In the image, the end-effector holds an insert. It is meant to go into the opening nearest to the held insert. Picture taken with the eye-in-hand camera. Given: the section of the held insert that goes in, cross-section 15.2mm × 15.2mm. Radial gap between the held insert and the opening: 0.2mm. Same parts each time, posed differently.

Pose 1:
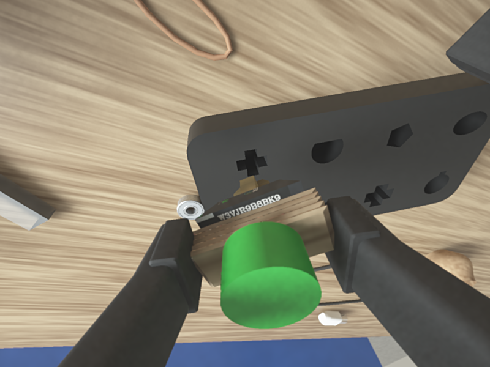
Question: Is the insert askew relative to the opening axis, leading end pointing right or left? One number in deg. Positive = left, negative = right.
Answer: -3

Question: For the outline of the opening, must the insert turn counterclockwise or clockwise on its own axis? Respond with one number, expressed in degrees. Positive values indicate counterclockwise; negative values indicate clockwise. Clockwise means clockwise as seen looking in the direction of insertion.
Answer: -15

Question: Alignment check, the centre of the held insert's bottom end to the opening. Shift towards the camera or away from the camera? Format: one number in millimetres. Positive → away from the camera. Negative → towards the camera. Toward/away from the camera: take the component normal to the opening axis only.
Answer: 3.2

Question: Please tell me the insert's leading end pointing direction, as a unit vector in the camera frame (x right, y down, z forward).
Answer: [-0.05, -0.49, 0.87]

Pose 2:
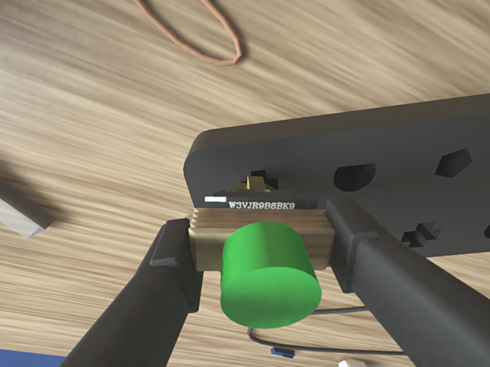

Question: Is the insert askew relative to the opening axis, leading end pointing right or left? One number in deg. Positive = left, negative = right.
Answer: 2

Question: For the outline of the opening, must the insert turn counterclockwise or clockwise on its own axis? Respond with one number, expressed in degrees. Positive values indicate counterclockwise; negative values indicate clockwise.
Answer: 10

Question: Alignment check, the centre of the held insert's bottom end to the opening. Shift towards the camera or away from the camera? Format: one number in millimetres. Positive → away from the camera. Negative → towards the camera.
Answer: 0.6

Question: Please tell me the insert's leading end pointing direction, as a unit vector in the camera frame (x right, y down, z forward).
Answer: [-0.05, -0.49, 0.87]

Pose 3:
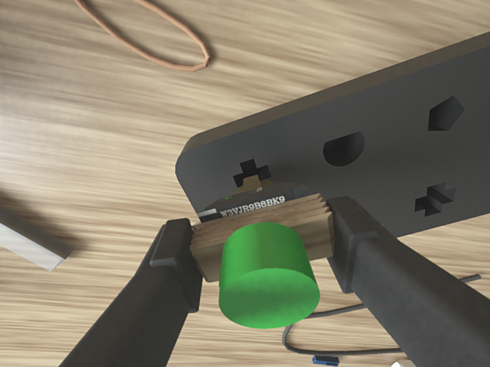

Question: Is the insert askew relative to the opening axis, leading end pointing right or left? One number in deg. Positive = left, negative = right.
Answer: -1

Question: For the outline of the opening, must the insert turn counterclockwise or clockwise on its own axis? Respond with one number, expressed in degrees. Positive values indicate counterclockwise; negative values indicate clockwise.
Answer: 2

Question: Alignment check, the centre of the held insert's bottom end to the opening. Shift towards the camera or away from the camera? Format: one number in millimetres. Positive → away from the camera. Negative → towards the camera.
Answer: -2.7

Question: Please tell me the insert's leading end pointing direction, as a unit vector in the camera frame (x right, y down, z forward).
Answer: [-0.03, -0.50, 0.87]

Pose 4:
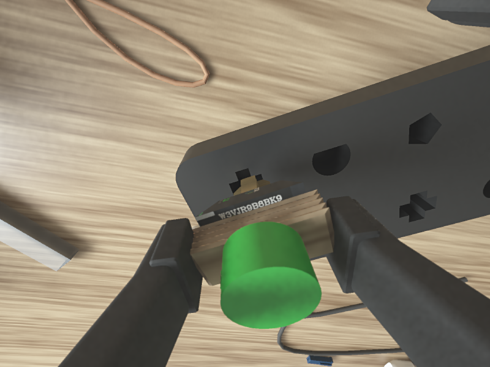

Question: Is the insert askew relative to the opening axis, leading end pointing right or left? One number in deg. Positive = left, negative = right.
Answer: 0

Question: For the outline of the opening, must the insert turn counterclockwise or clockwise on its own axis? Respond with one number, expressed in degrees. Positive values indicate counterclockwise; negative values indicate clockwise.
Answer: -2

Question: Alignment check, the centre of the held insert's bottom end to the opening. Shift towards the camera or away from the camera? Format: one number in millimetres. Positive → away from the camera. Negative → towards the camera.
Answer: 3.5

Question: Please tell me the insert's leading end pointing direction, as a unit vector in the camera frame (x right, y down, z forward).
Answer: [-0.05, -0.49, 0.87]

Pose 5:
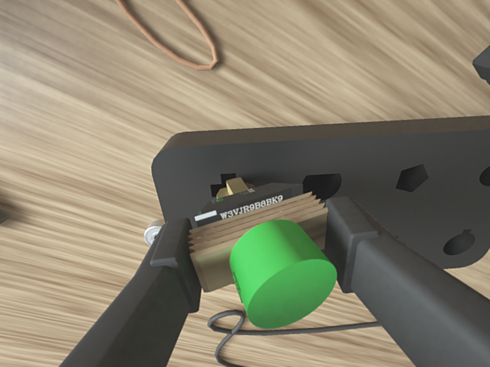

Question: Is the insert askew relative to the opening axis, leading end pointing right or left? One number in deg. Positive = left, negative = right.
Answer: 16

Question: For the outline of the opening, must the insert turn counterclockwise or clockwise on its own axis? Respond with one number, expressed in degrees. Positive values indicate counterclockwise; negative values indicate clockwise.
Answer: -5

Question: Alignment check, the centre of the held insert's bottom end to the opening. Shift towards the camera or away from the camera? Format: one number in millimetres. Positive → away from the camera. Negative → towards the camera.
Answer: 1.1

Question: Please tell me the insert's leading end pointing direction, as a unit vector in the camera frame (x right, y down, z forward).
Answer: [-0.32, -0.45, 0.83]

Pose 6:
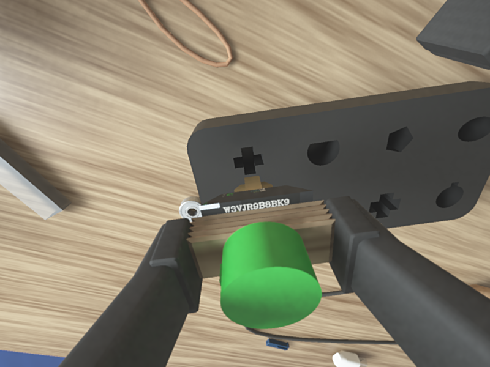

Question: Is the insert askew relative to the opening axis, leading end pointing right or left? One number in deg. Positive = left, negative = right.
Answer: 0

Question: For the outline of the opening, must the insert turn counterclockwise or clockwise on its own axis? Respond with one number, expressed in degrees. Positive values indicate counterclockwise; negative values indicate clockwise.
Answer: 0

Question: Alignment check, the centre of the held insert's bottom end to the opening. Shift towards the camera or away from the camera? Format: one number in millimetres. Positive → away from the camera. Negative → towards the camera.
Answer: 0.0

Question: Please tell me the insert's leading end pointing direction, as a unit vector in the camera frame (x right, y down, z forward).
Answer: [-0.05, -0.49, 0.87]

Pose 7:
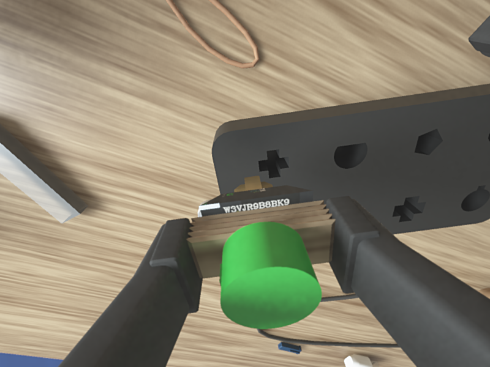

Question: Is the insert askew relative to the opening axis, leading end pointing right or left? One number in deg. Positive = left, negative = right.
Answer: 0

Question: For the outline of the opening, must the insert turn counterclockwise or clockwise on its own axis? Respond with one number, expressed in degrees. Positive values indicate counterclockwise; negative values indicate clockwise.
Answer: 0

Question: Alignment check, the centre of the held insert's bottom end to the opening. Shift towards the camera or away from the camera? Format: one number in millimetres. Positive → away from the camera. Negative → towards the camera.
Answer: 3.9

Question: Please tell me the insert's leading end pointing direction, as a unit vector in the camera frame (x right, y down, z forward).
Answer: [-0.05, -0.49, 0.87]
